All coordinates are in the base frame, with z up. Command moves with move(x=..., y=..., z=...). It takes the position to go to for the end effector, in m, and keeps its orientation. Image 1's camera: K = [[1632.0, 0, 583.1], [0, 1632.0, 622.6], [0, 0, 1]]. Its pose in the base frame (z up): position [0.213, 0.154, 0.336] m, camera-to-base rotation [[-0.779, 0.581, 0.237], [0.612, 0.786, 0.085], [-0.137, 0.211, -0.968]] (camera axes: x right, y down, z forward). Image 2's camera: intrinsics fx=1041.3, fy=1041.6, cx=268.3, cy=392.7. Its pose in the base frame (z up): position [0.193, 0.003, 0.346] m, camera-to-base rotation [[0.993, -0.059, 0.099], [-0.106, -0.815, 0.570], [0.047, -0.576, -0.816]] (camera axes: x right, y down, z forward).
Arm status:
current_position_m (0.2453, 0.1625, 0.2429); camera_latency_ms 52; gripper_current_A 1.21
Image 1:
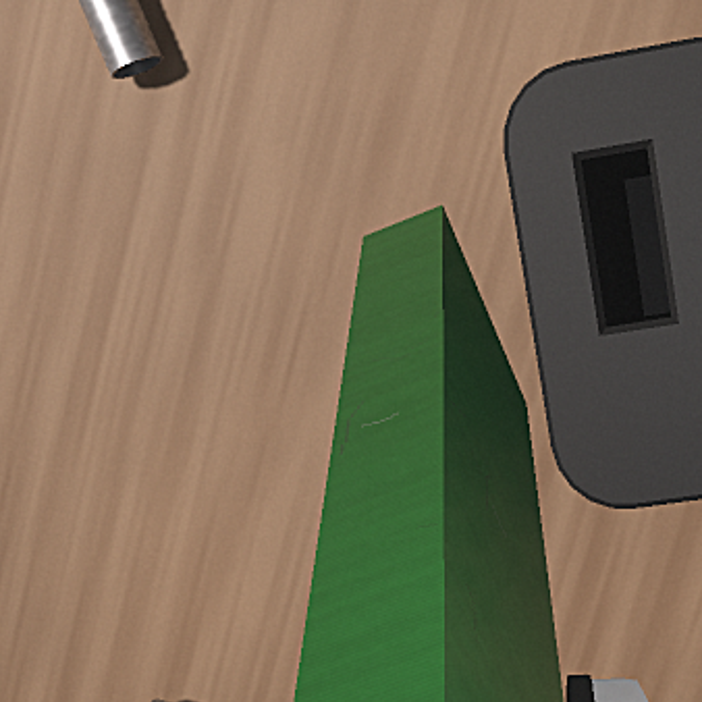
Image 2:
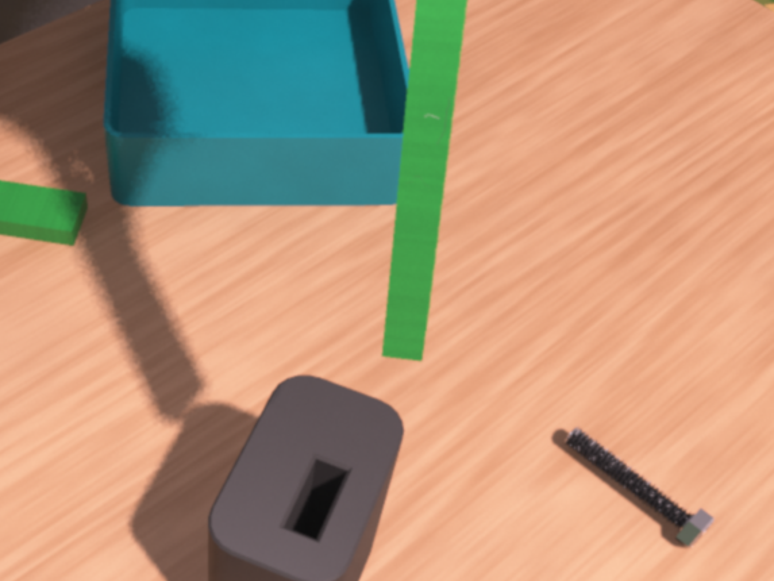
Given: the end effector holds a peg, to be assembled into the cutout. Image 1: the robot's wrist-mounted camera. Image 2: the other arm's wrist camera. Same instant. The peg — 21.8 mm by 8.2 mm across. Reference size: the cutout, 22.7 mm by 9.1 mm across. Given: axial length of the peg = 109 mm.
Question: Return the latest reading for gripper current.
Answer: 1.21 A
